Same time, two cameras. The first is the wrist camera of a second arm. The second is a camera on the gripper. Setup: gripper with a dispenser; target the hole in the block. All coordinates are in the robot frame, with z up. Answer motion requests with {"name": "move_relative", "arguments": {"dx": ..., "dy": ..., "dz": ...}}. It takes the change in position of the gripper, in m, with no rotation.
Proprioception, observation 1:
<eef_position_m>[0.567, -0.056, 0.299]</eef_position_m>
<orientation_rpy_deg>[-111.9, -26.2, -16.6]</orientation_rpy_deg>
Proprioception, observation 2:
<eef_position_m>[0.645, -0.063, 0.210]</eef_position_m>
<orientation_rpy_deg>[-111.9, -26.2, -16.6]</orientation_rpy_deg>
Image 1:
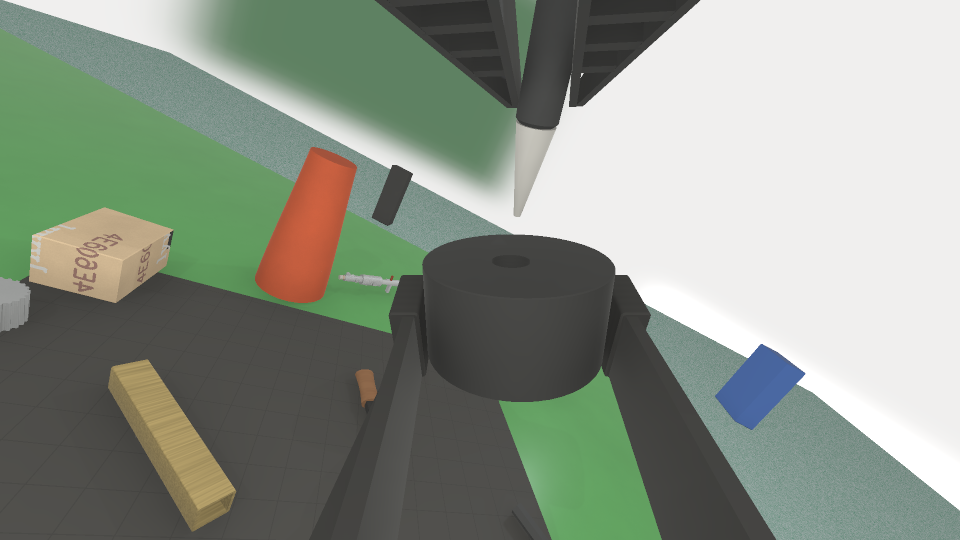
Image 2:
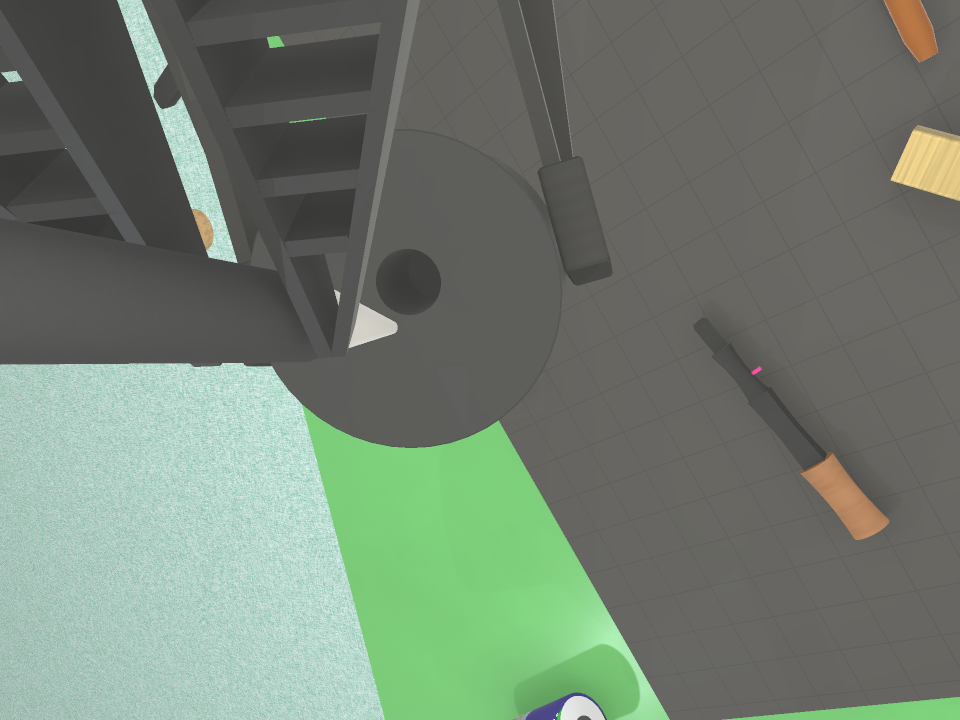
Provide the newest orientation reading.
[-111.9, -26.2, -16.6]
